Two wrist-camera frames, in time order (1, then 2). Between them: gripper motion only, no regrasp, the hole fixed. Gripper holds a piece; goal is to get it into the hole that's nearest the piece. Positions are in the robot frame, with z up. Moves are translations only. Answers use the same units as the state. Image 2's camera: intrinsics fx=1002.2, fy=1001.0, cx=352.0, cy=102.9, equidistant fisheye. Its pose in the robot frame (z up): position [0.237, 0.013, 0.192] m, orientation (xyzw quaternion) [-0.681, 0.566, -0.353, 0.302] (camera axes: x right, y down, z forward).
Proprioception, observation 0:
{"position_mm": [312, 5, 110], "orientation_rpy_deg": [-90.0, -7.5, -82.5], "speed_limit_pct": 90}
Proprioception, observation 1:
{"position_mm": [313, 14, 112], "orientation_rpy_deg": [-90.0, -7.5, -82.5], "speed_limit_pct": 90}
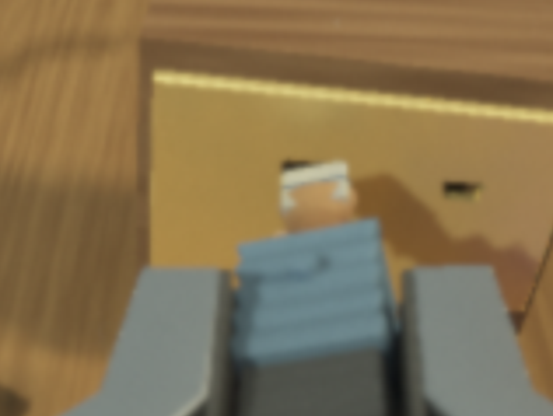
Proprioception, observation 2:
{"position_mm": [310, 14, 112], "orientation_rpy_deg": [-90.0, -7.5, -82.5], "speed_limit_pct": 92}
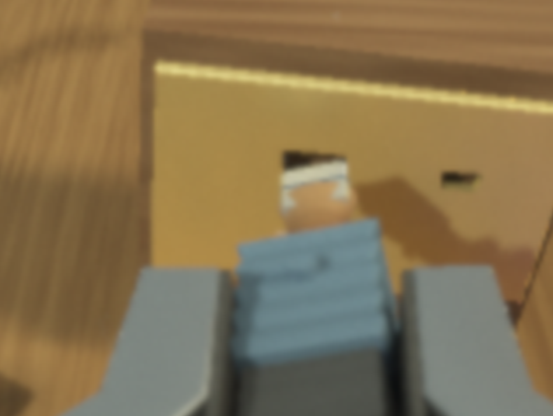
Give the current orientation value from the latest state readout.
[-90.0, -7.5, -82.5]
